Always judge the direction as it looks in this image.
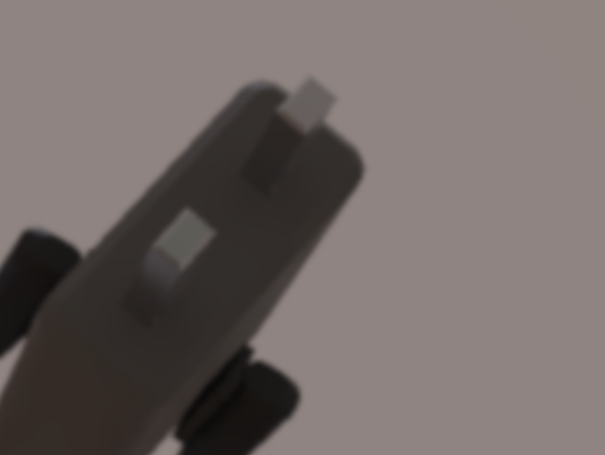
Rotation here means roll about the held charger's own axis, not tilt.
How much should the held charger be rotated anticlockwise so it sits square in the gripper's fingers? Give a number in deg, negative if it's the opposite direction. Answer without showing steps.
11.8
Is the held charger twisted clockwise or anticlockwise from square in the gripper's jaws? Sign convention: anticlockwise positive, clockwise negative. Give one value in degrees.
-11.8
